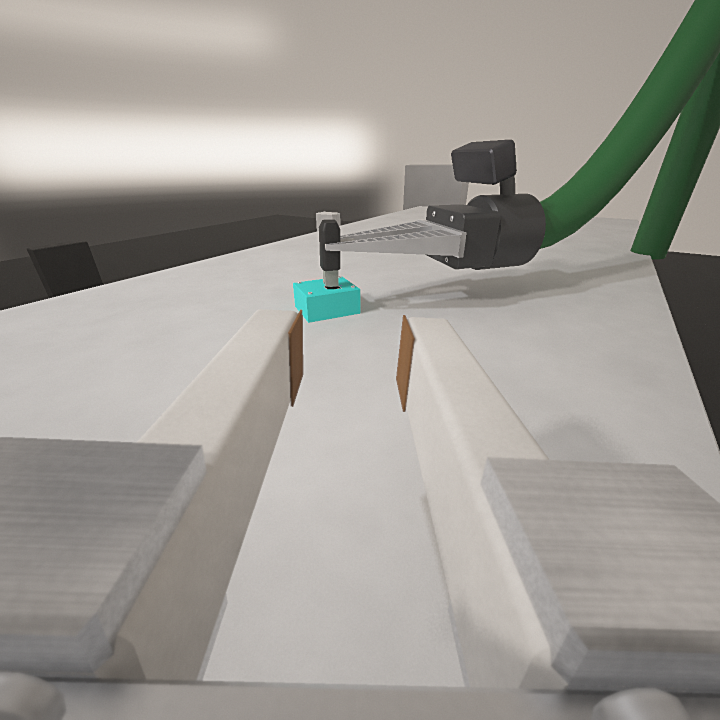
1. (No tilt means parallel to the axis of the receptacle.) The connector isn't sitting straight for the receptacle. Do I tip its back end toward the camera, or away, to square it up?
Away
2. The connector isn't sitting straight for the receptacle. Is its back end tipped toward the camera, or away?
Toward
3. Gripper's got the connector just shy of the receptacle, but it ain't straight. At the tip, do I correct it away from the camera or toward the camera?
Toward
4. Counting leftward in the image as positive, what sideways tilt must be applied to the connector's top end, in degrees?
1.5°
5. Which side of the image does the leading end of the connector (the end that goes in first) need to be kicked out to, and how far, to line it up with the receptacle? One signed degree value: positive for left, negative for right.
-1.5°
